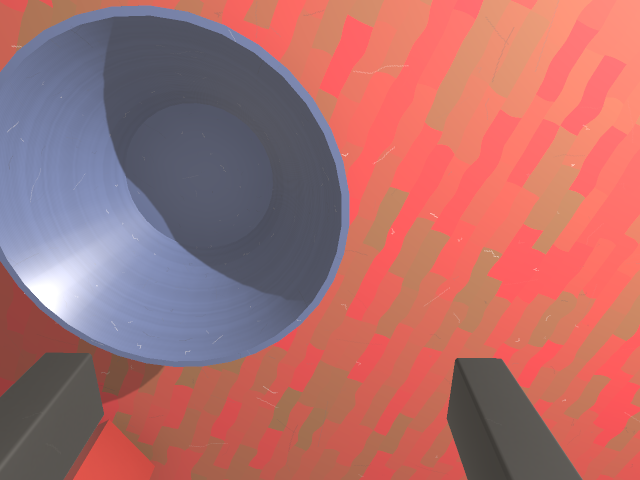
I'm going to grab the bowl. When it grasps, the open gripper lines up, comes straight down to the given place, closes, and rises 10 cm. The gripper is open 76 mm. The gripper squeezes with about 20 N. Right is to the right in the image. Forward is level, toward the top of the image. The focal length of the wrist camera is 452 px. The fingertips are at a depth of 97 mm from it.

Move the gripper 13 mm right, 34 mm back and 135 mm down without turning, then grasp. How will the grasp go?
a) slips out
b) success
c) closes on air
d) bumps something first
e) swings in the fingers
e
